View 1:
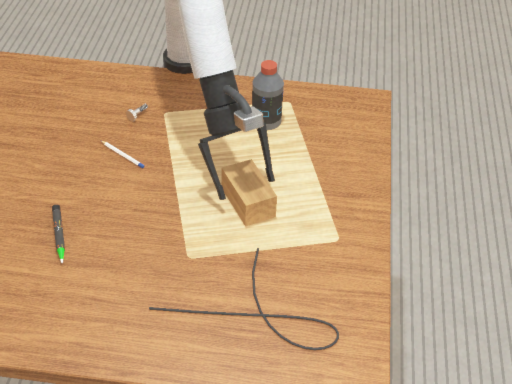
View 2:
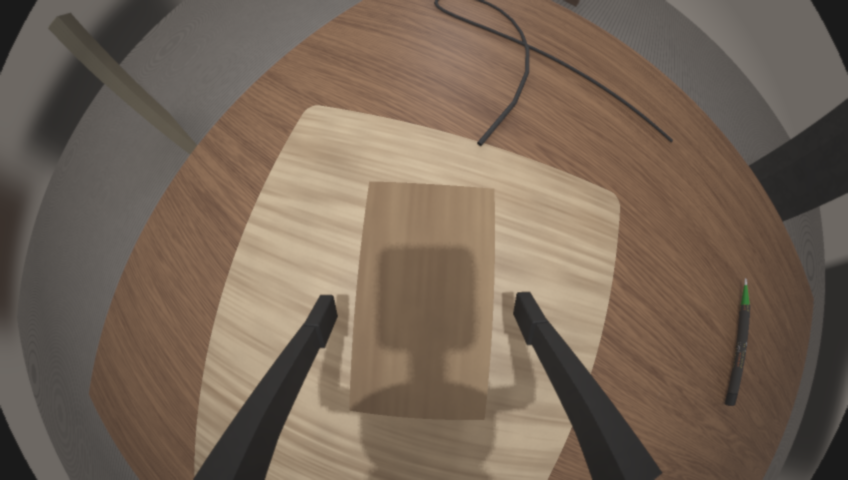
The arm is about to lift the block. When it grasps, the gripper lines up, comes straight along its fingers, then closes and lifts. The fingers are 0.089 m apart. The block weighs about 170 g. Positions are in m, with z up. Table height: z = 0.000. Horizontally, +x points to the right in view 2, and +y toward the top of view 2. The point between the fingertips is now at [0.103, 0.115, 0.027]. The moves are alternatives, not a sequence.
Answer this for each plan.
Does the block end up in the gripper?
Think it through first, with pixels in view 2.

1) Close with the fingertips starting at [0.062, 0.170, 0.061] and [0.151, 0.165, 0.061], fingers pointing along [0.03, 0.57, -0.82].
Open fingertips: [329, 172] and [536, 182]
Their height above the table: 0.061 m
Way in: clear.
Between the pads: nothing. They close 0.014 m to the side of it.
Answer: No.

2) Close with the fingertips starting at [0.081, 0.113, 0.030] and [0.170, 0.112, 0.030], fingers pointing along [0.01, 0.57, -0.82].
Open fingertips: [379, 310] and [556, 307]
Their height above the table: 0.030 m
Way in: a finger hits the block at [356, 361].
Answer: No.

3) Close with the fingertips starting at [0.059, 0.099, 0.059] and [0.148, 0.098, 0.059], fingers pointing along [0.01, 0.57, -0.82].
Open fingertips: [311, 343] and [538, 345]
Their height above the table: 0.059 m
Way in: clear.
Between the pads: nothing. They close 0.008 m short of it.
Answer: No.

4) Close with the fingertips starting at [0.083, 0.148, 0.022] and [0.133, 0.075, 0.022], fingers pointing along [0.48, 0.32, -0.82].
Open fingertips: [387, 241] and [484, 382]
Their height above the table: 0.022 m
Way in: a finger hits the block at [466, 419].
Answer: No.
